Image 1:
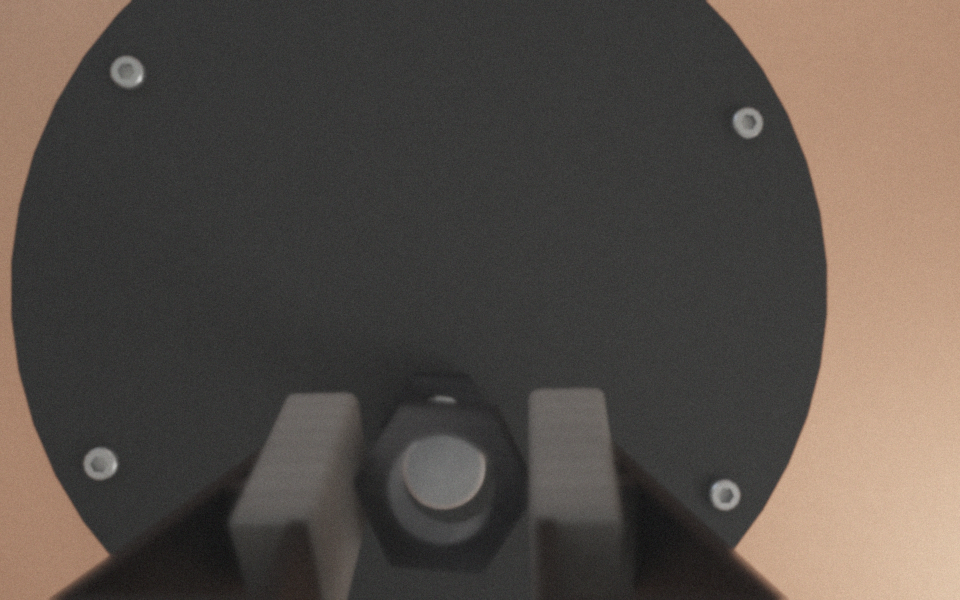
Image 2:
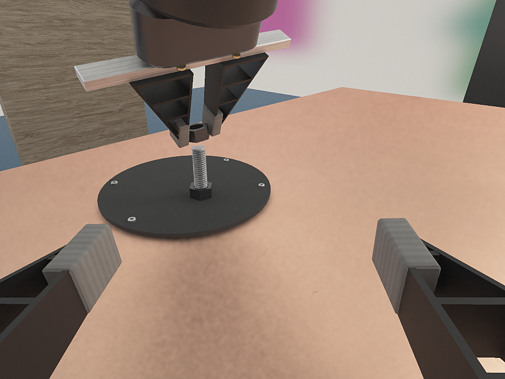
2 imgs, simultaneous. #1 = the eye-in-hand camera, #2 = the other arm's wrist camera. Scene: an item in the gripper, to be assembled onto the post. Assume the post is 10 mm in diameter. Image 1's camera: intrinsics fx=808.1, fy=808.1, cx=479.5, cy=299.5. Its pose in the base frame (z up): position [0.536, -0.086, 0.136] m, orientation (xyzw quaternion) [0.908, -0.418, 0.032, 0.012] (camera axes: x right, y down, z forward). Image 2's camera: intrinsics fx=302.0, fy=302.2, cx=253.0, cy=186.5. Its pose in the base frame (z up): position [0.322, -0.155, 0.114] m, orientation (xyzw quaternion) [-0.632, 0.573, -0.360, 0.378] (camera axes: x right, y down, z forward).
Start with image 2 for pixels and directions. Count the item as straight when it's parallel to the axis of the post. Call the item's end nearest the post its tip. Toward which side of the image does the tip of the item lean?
Right
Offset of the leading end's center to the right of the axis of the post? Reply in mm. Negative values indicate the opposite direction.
0.3
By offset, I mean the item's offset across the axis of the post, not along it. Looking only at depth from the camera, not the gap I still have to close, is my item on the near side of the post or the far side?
It's on the far side.
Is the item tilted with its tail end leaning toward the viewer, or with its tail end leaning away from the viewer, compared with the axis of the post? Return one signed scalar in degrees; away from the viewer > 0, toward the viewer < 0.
-2
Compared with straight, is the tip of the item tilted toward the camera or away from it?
The tip is tilted 2° away from the camera.
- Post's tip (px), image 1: (444, 468)
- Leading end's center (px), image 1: (450, 474)
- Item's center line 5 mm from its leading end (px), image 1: (445, 482)
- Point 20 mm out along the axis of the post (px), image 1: (449, 511)
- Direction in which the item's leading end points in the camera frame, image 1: [0.07, 0.04, 1.00]
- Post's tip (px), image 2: (198, 147)
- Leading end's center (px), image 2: (198, 138)
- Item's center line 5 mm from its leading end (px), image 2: (196, 131)
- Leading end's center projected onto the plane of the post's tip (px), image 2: (198, 146)
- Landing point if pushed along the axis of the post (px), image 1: (449, 462)
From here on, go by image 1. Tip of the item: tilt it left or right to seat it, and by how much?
Left by 8°
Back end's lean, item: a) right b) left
b
